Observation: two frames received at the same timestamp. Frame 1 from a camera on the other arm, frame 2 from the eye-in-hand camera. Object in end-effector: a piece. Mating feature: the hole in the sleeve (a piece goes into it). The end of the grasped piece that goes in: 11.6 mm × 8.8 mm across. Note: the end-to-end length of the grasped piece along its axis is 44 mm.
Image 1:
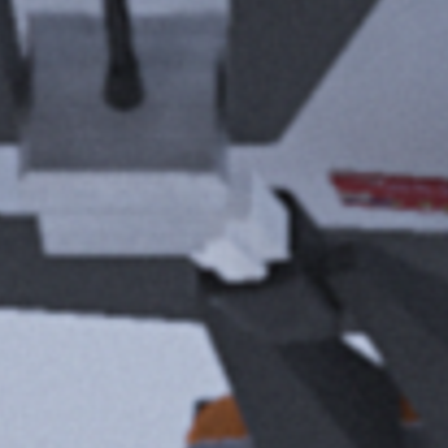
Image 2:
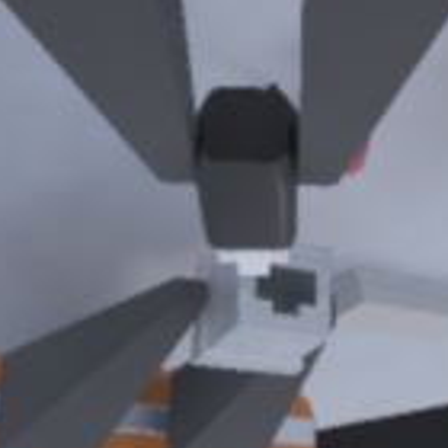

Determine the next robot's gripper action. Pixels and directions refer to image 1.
Tilt the piece's back end 21° to the left, pivoting on its tip. Move the piece 10 mm to the left and 3 mm nearer to the camera. Then slide it straight in.
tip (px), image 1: (208, 201)
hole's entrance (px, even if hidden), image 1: (127, 185)
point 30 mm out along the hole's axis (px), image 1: (130, 273)
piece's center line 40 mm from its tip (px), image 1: (298, 295)
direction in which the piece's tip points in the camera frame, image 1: [-0.34, -0.39, -0.86]
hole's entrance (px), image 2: (286, 285)
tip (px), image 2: (254, 245)
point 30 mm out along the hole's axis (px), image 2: (354, 229)
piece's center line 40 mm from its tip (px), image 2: (246, 136)
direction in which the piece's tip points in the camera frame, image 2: [-0.03, 0.41, 0.91]
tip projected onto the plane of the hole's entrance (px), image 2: (234, 264)
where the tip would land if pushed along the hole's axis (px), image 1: (211, 166)
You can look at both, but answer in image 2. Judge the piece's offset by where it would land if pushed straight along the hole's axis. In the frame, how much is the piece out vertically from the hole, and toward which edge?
3 mm, toward the top edge
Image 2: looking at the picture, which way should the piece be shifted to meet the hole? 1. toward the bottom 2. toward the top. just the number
1
